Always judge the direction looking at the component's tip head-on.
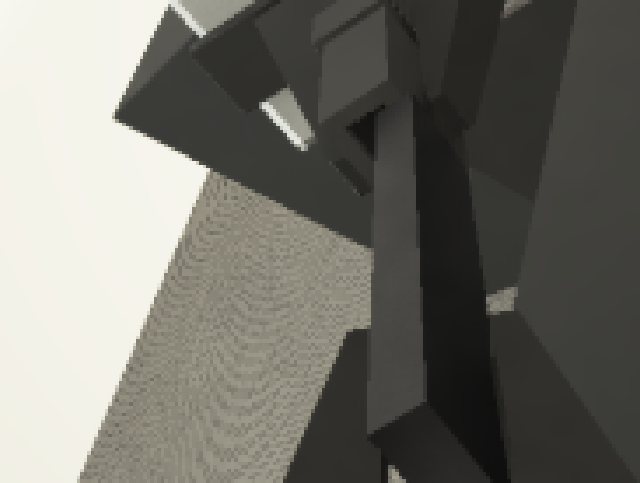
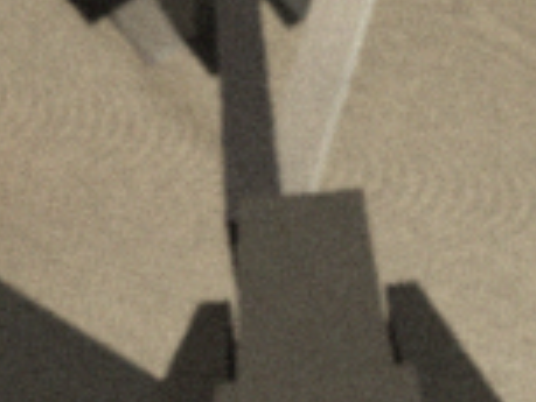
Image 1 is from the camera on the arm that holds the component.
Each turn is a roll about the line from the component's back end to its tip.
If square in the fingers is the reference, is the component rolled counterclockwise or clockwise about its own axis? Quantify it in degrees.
28 deg clockwise

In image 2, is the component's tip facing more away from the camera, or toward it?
Toward
